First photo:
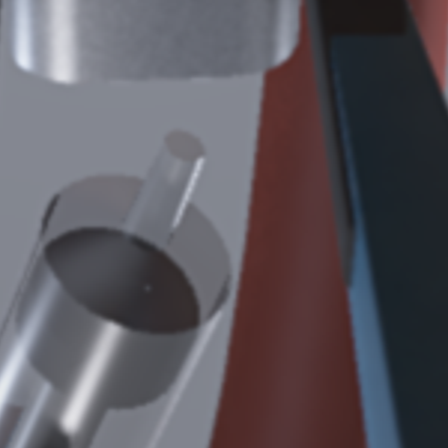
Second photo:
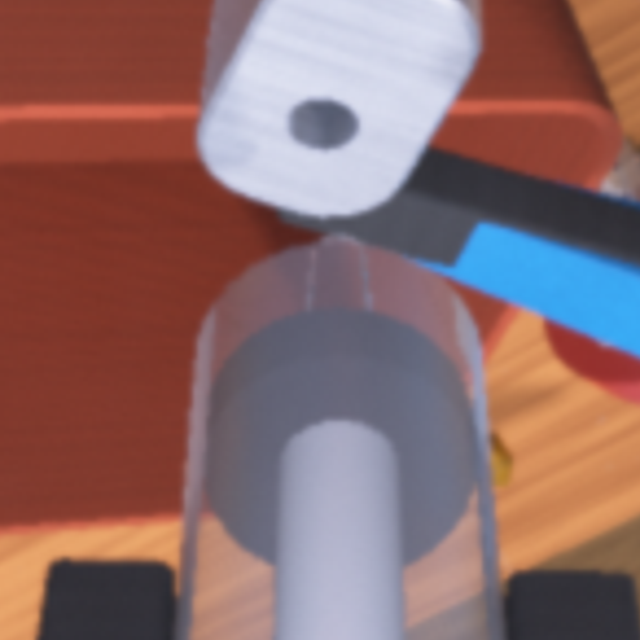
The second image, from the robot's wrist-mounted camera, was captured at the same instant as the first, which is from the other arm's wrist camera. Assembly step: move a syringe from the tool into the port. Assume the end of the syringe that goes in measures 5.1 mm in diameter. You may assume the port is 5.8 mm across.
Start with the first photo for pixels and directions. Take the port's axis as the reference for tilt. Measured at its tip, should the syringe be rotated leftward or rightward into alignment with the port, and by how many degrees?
Leftward, 17.4°
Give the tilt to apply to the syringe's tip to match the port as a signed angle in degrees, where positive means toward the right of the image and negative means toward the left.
-17.4°
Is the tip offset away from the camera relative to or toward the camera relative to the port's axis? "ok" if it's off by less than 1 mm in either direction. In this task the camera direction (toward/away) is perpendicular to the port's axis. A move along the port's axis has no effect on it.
Toward
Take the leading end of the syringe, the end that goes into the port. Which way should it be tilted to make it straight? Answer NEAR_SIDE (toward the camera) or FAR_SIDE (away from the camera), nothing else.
FAR_SIDE
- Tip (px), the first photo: (184, 146)
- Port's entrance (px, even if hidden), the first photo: (181, 23)
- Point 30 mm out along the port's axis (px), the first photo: (177, 257)
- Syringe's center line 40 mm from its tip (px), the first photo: (67, 405)
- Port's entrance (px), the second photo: (322, 124)
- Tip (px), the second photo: (338, 257)
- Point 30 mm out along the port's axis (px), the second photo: (298, 421)
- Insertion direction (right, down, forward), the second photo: [0.07, -0.73, 0.68]
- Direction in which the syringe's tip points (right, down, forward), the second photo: [0.02, -0.50, 0.87]
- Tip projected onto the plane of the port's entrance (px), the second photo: (347, 135)
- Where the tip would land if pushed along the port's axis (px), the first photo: (187, 38)
